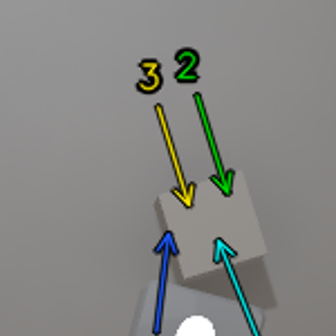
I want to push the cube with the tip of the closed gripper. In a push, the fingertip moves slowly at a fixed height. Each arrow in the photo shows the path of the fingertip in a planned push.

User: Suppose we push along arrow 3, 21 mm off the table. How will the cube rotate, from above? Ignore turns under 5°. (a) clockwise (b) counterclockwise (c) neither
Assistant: b
